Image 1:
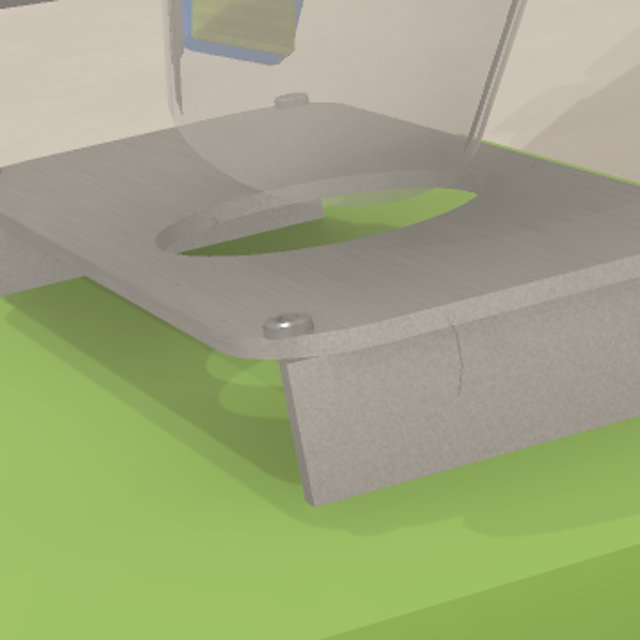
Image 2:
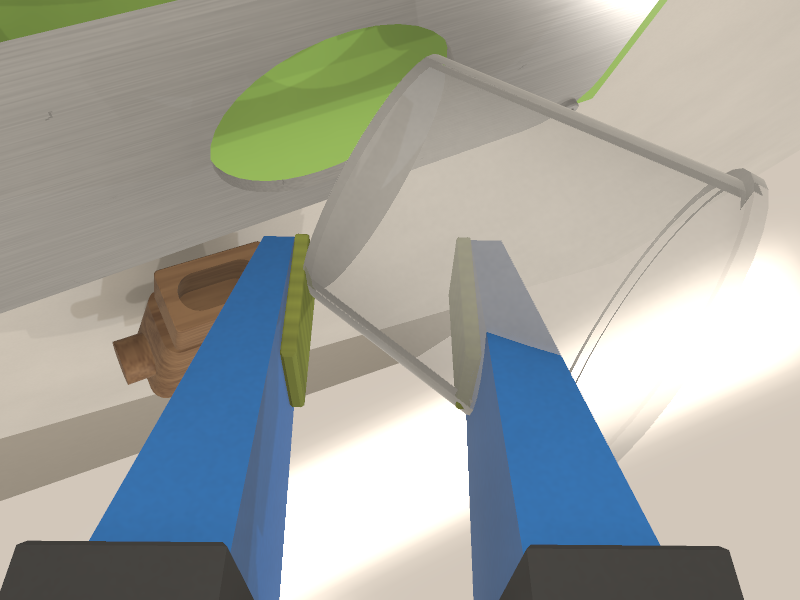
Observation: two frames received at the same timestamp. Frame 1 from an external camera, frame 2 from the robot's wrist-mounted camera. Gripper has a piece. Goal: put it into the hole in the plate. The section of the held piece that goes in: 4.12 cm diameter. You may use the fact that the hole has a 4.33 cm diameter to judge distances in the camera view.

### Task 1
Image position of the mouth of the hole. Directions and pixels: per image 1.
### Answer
(319, 211)
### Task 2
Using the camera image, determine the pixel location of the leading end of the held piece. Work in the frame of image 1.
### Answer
(327, 101)
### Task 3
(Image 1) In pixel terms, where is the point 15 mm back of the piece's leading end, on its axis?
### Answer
(339, 7)
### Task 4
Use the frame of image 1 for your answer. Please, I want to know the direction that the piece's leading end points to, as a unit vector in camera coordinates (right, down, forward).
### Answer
[-0.16, 0.68, 0.71]
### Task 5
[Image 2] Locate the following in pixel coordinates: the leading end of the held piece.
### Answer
(375, 178)
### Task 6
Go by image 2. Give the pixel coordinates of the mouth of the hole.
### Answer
(336, 119)
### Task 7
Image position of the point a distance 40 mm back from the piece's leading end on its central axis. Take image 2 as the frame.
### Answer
(600, 310)
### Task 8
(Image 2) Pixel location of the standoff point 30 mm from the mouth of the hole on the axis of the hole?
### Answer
(415, 277)
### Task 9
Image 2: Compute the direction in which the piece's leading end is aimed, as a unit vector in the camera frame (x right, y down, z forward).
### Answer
[-0.86, -0.51, 0.08]
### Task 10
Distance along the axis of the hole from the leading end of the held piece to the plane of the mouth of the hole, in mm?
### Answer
13.8 mm
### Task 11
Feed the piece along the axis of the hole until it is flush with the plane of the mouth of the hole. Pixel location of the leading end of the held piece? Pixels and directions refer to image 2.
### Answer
(339, 106)
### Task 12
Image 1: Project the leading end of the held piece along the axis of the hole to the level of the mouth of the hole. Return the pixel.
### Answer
(346, 204)
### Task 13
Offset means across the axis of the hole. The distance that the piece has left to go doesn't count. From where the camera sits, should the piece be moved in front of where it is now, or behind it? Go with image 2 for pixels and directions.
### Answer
behind
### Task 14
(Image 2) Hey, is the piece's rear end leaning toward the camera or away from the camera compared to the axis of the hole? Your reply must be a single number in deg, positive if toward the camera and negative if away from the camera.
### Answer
-8
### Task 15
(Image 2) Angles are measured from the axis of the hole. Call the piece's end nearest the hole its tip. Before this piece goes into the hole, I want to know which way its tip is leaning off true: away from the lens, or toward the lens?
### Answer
Toward the lens
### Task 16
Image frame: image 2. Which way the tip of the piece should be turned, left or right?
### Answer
It should be turned to the right.
